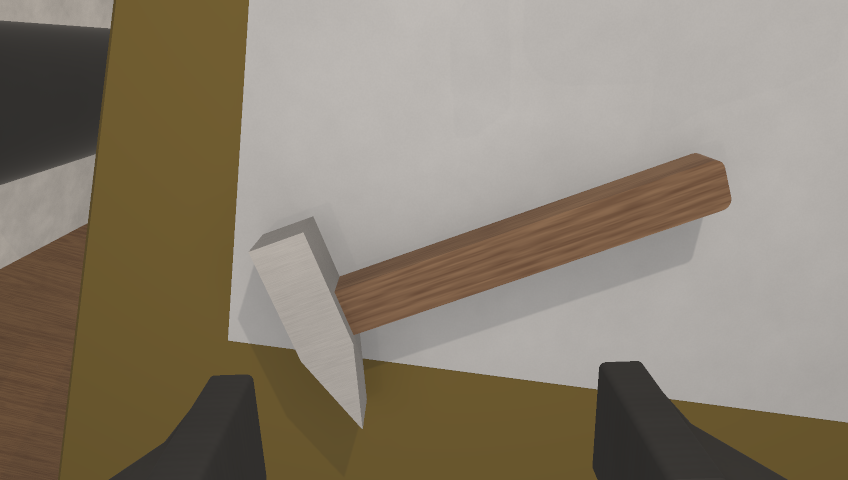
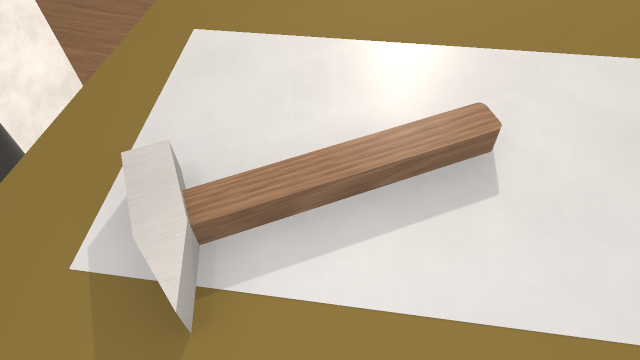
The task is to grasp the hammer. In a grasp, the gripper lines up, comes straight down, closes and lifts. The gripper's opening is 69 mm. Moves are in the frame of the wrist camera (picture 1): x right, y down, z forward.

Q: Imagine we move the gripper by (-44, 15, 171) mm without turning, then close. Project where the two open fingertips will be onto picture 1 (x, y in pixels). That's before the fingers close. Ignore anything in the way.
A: (266, 349) and (405, 345)

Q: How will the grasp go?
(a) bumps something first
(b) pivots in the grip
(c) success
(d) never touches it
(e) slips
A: c

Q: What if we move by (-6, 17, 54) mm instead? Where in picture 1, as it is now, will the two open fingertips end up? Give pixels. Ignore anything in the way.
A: (289, 428) and (520, 420)

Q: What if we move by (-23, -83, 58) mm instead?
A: (238, 94) and (464, 86)
